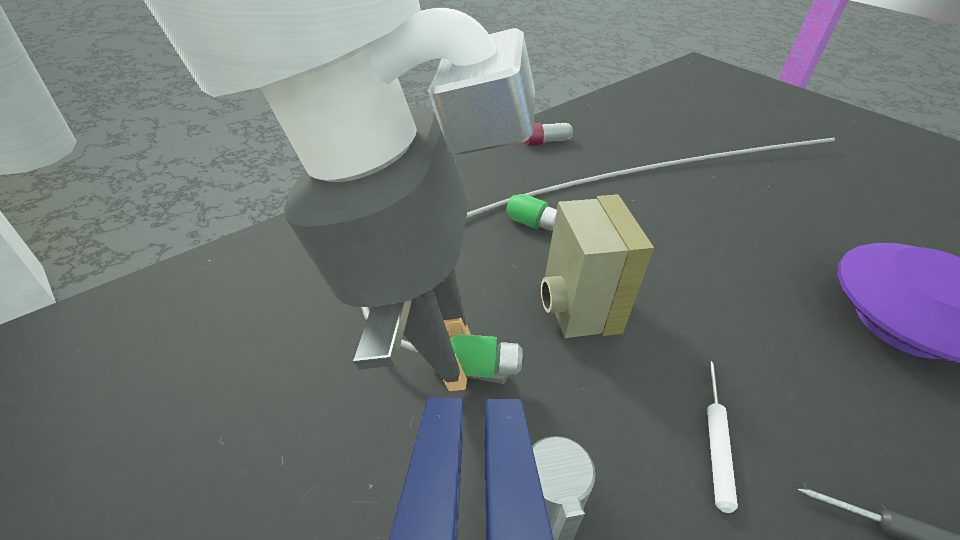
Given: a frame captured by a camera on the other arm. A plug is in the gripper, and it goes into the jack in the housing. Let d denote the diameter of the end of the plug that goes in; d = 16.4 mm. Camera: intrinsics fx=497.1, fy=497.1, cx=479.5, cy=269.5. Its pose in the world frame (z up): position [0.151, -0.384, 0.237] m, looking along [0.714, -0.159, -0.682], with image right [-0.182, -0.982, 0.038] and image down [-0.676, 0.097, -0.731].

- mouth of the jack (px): (546, 295)
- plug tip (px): (521, 359)
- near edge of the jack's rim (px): (550, 294)
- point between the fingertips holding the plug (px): (460, 362)
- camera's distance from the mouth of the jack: 30.3 cm
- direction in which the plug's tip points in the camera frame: [1.00, 0.08, -0.04]
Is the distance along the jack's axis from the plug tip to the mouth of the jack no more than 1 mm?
no
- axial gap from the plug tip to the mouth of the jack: 26.2 mm
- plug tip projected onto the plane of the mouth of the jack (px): (568, 353)
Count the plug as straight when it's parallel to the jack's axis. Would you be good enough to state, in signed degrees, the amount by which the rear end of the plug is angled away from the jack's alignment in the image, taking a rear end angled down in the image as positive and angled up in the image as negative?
-11°
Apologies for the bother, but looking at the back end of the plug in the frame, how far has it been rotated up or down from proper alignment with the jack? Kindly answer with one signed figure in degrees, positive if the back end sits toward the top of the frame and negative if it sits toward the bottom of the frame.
+11°
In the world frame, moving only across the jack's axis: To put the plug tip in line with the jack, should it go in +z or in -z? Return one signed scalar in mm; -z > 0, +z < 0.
-0.5
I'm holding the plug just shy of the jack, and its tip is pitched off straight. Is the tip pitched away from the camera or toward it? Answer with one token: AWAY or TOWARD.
TOWARD
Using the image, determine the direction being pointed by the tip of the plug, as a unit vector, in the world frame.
[-0.26, -0.97, 0.01]
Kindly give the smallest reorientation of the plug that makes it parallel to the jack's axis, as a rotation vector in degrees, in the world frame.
[0, 0, 15]
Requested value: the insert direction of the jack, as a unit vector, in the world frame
[0.00, -1.00, 0.00]
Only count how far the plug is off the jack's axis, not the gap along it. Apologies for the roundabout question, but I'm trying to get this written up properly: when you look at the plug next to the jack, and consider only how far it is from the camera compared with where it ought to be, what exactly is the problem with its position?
It's too close to the camera
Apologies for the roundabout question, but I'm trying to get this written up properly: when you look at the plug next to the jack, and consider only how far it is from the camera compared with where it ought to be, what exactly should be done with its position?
Move it farther from the camera
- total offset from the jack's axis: 43.7 mm
